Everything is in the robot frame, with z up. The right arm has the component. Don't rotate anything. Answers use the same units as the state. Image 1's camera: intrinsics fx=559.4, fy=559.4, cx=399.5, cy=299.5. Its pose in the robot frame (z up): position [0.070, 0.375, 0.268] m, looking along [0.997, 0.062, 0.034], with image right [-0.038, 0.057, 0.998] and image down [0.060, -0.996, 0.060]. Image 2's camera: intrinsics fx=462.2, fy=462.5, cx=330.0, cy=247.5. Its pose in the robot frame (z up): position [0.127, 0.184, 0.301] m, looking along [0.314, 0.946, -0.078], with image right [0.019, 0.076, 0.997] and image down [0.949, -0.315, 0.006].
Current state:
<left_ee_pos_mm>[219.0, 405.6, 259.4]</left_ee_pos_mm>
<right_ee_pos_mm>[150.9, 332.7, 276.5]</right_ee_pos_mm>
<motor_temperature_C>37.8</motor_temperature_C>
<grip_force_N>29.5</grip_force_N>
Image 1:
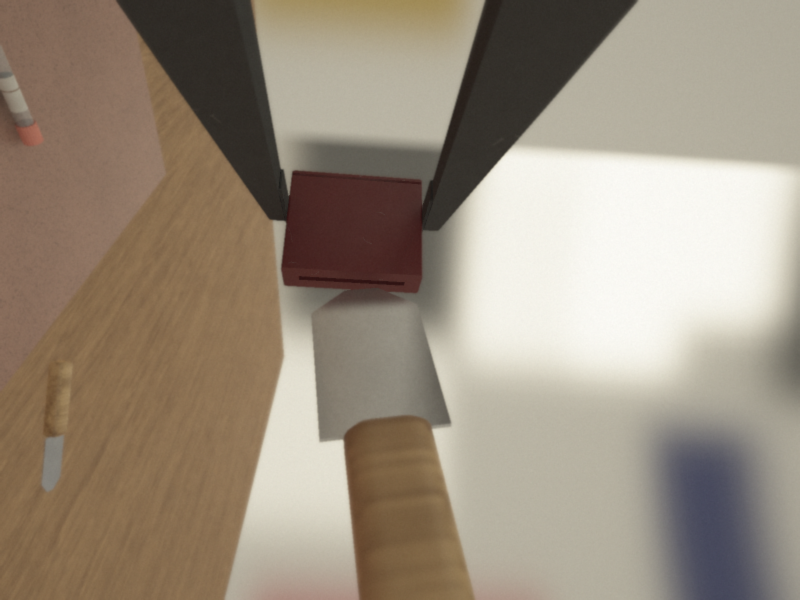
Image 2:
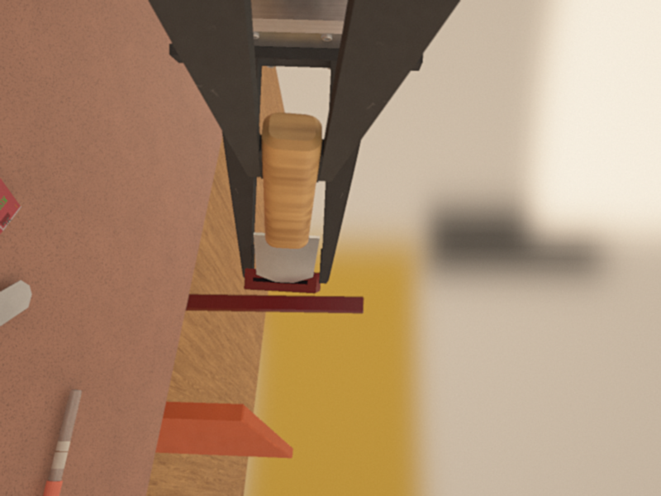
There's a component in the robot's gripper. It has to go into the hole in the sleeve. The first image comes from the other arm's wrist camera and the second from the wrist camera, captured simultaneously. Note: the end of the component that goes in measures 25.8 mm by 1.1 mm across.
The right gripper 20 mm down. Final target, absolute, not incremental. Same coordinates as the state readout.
[150.9, 332.7, 256.5]
